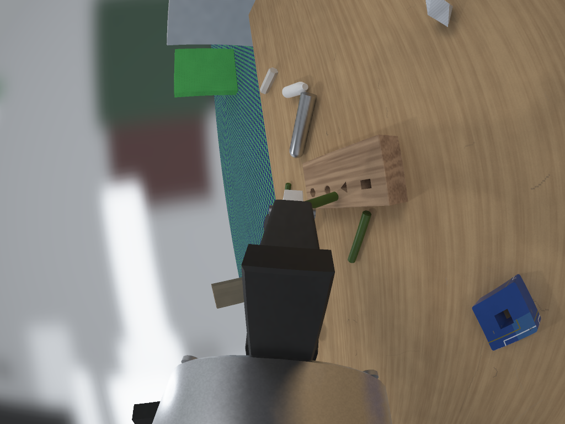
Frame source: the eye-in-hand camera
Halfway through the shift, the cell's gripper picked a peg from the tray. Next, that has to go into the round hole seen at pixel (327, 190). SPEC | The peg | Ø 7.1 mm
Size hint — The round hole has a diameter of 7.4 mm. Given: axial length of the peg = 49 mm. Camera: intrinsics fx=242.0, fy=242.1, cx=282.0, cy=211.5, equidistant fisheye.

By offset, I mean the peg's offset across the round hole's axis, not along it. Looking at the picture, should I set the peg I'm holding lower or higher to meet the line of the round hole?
higher

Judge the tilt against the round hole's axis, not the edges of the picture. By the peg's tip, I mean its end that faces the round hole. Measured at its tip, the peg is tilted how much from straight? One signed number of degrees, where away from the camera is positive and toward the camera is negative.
+6°

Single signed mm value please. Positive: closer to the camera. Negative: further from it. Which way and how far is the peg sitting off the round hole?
12.8

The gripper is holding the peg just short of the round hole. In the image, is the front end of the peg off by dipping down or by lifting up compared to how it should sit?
up

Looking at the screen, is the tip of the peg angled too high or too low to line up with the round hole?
Too high

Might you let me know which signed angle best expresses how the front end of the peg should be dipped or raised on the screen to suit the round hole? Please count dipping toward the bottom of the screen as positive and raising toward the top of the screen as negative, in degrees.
+8°
